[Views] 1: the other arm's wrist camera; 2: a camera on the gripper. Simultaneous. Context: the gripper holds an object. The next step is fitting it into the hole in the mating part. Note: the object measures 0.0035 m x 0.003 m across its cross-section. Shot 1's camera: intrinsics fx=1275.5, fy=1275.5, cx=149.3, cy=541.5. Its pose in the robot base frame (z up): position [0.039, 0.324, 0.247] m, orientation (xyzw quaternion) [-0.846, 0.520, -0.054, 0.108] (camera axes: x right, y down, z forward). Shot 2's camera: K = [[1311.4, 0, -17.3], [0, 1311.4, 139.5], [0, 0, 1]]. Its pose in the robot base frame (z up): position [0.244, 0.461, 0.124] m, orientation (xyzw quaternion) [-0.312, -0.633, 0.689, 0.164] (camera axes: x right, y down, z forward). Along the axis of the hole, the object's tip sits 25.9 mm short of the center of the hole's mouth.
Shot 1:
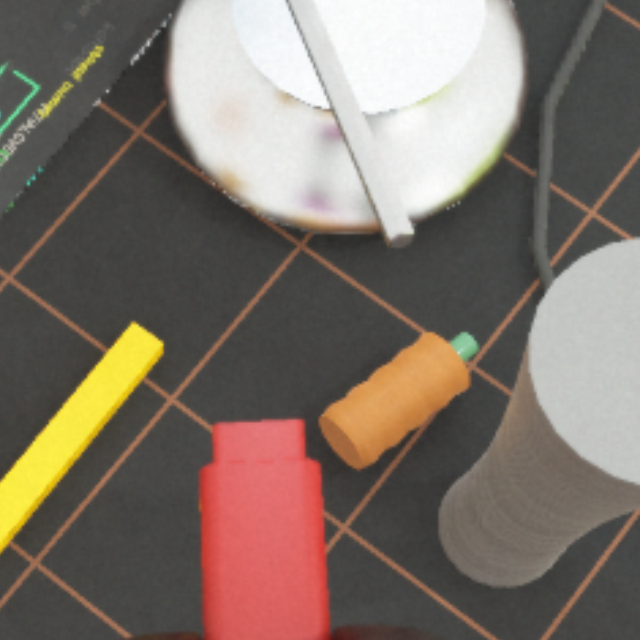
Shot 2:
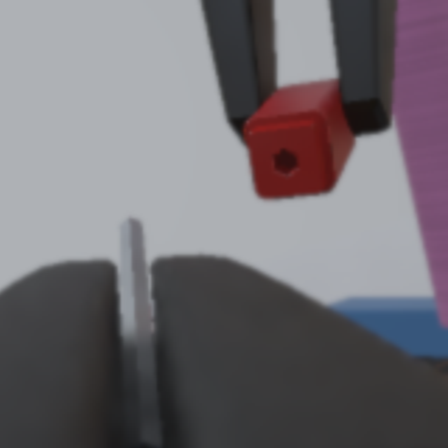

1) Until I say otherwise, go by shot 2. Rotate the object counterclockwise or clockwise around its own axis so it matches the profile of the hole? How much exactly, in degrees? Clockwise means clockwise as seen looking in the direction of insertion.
Unclear from this view: somewhere between 6.0 degrees clockwise and 24.0 degrees counterclockwise. I'd look again from closer, or from another side.
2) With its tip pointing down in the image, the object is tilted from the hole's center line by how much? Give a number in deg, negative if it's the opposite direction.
2.2
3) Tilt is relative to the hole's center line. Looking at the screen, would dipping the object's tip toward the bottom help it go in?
No
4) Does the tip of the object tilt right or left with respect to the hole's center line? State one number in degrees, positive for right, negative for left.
-15.1
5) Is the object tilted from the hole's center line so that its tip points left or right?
Left
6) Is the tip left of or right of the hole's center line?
Left
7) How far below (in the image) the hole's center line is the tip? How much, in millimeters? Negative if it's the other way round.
5.3
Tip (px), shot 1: (401, 241)
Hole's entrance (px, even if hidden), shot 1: (258, 441)
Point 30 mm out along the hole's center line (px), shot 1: (249, 213)
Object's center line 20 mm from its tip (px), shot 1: (347, 112)
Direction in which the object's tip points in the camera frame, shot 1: [0.27, 0.89, -0.37]
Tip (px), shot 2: (131, 228)
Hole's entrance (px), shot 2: (285, 162)
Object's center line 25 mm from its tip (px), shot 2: (134, 276)
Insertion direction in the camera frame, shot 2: [0.35, -0.19, 0.92]
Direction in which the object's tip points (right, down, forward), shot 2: [0.10, -0.16, 0.98]
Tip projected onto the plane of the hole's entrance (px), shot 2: (172, 187)
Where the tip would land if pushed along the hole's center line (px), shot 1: (419, 439)
